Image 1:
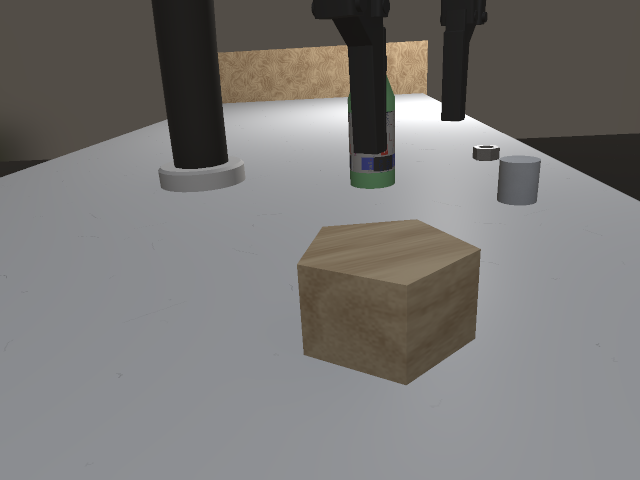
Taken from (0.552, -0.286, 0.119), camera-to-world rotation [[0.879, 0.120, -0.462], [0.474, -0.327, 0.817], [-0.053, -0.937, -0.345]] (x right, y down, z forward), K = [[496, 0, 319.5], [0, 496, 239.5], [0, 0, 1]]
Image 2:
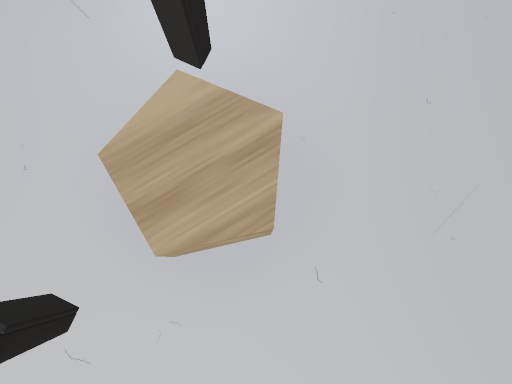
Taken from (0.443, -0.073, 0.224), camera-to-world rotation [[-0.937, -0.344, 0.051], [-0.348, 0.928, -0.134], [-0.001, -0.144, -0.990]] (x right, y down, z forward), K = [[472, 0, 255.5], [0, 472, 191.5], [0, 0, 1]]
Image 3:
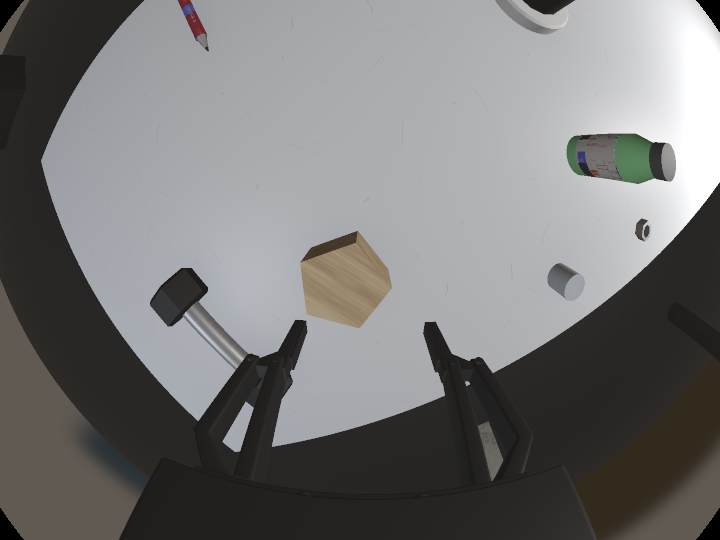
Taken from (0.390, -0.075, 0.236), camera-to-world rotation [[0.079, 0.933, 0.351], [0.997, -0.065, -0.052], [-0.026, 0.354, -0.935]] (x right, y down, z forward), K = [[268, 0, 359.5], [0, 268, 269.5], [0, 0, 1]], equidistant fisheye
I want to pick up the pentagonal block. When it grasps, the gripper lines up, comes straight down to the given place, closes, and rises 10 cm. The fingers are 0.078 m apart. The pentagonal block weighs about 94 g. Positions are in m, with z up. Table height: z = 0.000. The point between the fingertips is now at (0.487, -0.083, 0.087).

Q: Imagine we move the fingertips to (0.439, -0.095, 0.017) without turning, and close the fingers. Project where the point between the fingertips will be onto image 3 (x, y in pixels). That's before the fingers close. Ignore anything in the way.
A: (347, 233)

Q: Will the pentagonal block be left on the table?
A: Yes.
